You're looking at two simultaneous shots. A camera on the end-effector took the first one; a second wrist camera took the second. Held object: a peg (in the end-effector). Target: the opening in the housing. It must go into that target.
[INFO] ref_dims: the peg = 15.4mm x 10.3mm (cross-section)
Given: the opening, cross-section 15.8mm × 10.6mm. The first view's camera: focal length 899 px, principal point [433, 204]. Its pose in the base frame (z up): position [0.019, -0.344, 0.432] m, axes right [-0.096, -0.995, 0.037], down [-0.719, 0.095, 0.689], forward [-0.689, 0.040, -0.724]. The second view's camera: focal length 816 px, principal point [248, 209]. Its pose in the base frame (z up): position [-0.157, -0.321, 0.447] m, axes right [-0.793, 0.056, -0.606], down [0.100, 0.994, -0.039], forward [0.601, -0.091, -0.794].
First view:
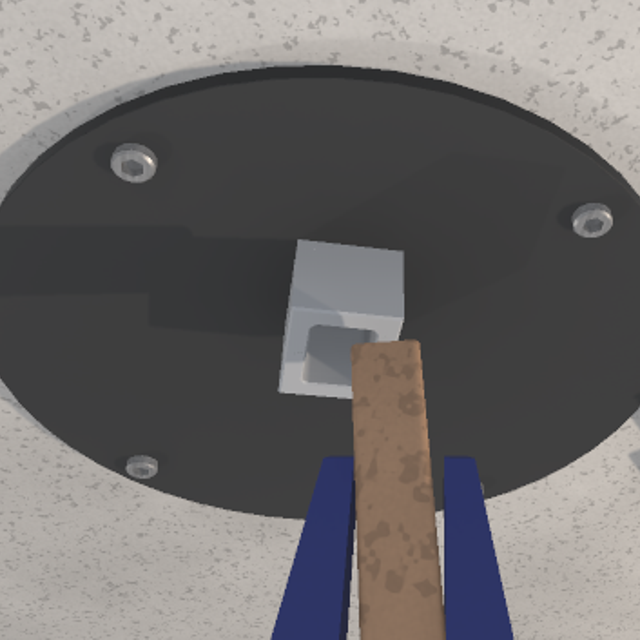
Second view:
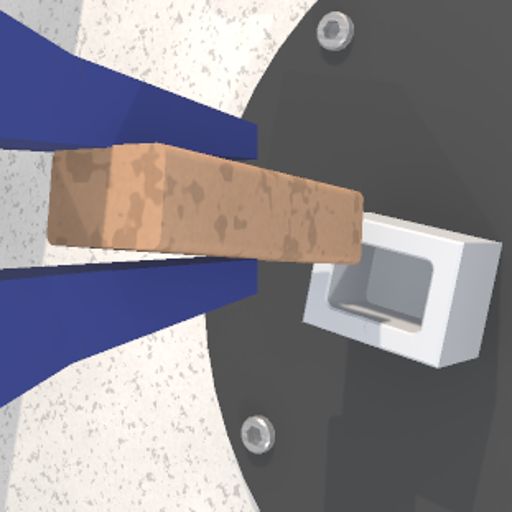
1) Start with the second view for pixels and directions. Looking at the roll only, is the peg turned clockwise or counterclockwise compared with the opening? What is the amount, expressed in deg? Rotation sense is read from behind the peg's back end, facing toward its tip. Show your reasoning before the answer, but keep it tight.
Across its tip, its midline runs from [311, 262] to [315, 191]
Matched to the opening, that would run from [305, 261] to [321, 192]
So it's rolled about 11° counterclockwise
Answer: Counterclockwise, 11 degrees

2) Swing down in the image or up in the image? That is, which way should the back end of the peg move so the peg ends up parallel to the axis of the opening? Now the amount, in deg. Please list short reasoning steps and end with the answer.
Tip at [313, 227]
30 mm back along its center line: [184, 208]
If it were straight, that would be at [170, 221]
The difference has a component of 12.7 px up in the image
At about 8.79 px/mm, that's 12.7 / 8.79 = 1.4 mm
Its back end leans asin(1.4 / 30) = 3° that way, so its tip points down in the image
Answer: Down, 3 degrees

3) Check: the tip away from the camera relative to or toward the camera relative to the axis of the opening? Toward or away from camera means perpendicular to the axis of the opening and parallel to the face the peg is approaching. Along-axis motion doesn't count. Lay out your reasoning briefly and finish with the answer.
The second view: tip at [313, 227], opening at [376, 284]
The first view: tip at [386, 370], opening at [338, 358]
Let g be the gap along the axis, d the offset away from the second view's camera, and s the offset downward in the second view
s ≈ -8.4 mm
In the second view it looks 8.3 mm out along the axis: 0.48 g + 0.88 d + 0.06 s = 8.3
In the first view it looks 1.5 mm out along the axis: 0.8 g - 0.59 d + 0.09 s = 1.5
Solving: g = 7.3 mm, d = 6.0 mm
Answer: Away

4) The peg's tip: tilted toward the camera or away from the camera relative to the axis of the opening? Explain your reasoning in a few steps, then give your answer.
If it were straight, the peg would be seen about 33° from end-on
It's seen about 29° from end-on
Its back end leans 33 - 29 = 4° toward the camera, so its tip points away from the camera
Answer: Away
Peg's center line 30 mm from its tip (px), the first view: [398, 564]
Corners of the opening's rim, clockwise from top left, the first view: [311, 325], [377, 331], [363, 388], [301, 383]
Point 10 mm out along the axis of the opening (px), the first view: [336, 410]
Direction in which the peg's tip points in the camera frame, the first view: [-0.09, -0.73, 0.68]
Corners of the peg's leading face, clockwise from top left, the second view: [269, 191], [363, 191], [360, 265], [266, 260]
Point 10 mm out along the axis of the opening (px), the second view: [341, 287]
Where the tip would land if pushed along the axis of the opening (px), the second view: [339, 228]
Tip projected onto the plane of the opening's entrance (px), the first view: [386, 332]

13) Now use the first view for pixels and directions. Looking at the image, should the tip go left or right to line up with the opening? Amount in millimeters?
Left, 7.7 mm

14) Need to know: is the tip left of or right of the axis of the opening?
Right
